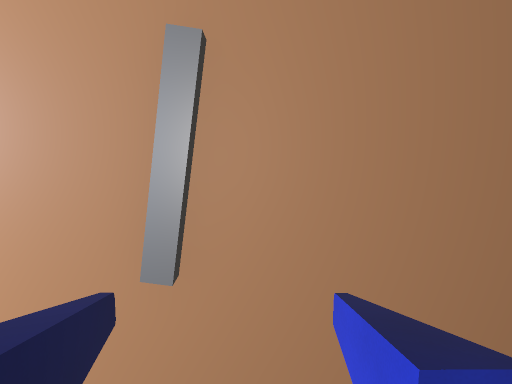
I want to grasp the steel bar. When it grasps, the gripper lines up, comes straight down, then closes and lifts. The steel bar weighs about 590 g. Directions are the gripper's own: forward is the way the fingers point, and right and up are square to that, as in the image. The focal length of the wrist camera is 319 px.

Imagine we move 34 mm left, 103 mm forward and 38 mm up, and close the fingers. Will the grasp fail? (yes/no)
no

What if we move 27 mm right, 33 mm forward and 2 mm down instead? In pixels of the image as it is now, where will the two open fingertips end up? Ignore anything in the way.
(197, 279) and (369, 280)

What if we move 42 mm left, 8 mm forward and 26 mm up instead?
(18, 237) and (230, 238)

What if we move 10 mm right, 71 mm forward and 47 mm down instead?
(181, 323) and (317, 323)

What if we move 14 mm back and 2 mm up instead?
(98, 321) and (343, 321)
